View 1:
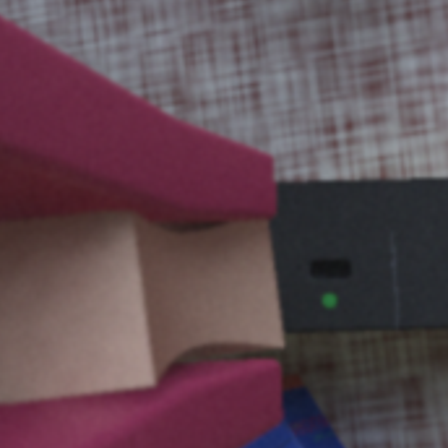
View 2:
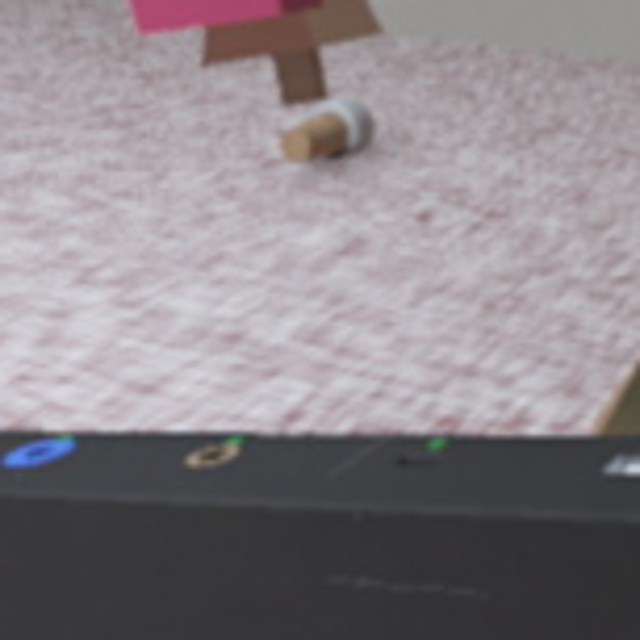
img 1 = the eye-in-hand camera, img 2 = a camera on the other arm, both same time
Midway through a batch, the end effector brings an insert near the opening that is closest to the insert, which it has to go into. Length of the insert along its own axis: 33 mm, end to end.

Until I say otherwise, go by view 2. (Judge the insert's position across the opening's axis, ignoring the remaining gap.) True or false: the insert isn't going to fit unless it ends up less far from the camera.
True
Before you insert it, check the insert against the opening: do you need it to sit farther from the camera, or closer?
Closer
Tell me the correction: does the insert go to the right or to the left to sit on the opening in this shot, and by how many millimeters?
To the right, 4.2 millimeters
